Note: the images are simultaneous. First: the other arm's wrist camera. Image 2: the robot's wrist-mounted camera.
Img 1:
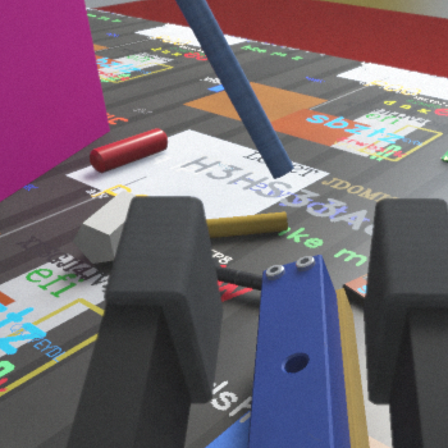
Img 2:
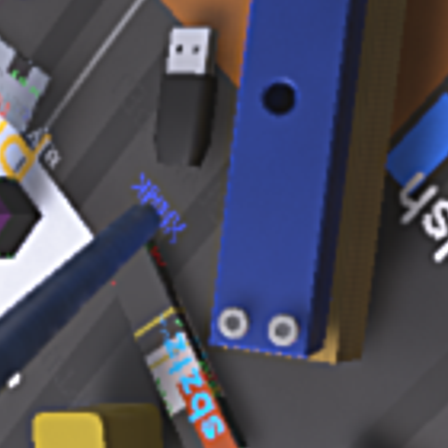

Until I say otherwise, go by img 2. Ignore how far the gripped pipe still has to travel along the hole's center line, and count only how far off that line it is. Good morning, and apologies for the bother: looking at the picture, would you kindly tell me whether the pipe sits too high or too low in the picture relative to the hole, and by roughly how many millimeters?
Too low, by 28.2 mm
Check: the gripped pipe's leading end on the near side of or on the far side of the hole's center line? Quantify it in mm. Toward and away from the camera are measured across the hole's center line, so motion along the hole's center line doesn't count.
Far side, 9.0 mm
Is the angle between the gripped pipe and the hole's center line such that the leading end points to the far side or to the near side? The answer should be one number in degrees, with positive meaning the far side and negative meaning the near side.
10
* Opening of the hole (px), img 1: (295, 362)
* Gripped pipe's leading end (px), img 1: (283, 173)
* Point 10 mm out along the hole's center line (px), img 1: (282, 335)
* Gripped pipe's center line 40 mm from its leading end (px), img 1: (204, 27)
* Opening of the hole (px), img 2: (279, 97)
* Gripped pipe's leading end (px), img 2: (143, 220)
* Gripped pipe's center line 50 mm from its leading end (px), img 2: (66, 290)
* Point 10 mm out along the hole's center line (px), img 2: (268, 91)
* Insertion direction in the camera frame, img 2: [0.19, -0.13, 0.97]
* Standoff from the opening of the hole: 42.1 mm
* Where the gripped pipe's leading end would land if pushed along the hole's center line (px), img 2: (212, 219)
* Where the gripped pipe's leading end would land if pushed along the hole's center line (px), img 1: (330, 295)
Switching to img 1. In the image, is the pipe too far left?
No
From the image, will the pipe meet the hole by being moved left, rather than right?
Yes
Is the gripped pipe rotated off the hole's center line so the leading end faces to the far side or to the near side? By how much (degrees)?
Near side, 12°
